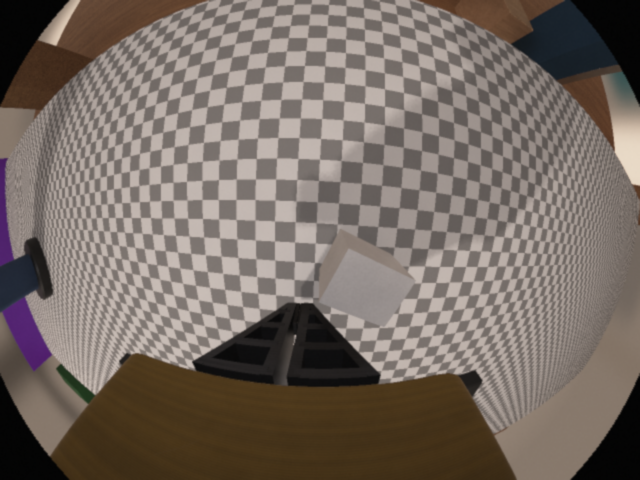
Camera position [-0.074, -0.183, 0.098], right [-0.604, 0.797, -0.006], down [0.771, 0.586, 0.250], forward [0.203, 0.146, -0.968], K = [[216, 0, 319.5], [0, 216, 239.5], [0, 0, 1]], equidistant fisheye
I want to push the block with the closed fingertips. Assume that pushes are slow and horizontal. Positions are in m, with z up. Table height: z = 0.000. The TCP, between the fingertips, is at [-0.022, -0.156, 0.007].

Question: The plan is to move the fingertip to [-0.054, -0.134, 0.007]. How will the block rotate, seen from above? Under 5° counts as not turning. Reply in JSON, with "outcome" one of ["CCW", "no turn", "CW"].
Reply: {"outcome": "CCW"}

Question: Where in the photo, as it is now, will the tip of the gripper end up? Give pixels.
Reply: [377, 286]

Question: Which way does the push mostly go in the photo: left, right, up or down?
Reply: right

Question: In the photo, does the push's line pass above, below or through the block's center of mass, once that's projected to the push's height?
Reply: Below it

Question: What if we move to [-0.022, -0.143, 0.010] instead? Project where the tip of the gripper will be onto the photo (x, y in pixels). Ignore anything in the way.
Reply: [322, 326]
